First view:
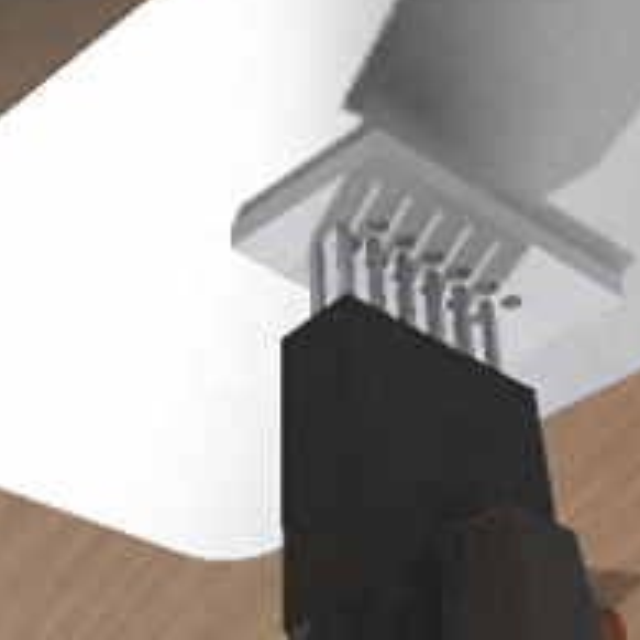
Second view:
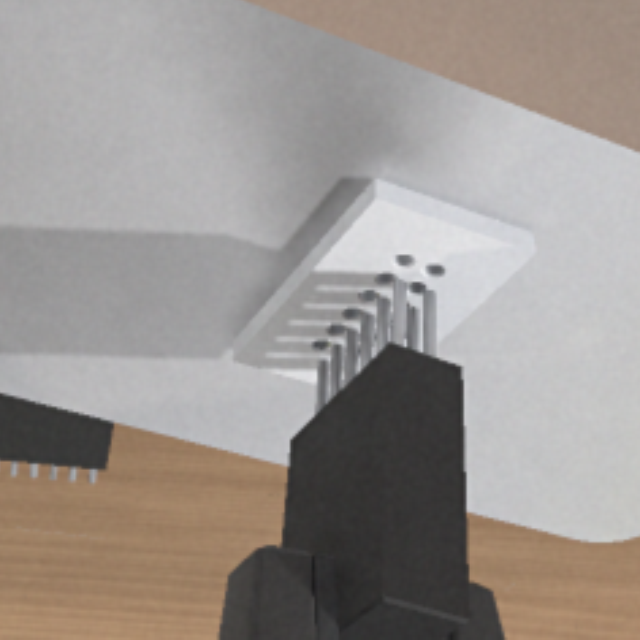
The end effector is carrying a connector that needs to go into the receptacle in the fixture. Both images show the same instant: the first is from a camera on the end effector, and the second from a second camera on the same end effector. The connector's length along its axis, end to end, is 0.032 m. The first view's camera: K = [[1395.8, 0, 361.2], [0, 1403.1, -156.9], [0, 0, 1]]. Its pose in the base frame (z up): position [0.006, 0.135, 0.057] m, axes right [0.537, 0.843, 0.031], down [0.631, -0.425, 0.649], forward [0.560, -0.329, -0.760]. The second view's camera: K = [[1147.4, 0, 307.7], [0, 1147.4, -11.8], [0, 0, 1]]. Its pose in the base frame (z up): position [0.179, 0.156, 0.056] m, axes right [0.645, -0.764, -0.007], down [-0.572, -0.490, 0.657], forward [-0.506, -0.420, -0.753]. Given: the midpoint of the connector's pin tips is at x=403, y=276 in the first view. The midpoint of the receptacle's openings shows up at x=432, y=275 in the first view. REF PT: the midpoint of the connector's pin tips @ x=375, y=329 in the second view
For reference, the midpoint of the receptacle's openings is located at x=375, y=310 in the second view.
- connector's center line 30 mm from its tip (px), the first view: x=434, y=632
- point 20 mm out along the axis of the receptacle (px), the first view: x=450, y=501
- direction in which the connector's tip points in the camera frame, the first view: [-0.05, -0.60, 0.80]
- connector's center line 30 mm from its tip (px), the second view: x=364, y=632
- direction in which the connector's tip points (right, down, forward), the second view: [0.07, -0.65, 0.75]
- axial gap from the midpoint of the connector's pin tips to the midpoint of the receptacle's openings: 0.5 mm
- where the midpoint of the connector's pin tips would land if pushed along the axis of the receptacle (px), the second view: x=374, y=325
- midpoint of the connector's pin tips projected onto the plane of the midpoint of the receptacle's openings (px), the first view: x=402, y=270
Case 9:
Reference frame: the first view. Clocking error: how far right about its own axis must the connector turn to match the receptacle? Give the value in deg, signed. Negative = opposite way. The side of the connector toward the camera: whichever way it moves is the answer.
2
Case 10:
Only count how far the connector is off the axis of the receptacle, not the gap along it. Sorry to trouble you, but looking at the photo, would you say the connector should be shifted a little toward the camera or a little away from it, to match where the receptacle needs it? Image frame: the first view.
away
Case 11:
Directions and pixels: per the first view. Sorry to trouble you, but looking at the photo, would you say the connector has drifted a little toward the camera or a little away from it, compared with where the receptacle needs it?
toward
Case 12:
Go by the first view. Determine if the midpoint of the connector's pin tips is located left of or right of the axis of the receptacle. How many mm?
left, 2.6 mm
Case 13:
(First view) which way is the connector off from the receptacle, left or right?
left
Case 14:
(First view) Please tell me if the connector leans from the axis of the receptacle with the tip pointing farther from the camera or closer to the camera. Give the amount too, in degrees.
farther, 4 degrees
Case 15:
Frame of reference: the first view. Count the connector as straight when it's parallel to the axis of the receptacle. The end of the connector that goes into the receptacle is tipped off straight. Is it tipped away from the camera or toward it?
away
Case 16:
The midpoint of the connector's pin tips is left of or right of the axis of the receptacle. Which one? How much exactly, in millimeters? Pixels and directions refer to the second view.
left, 0.2 mm
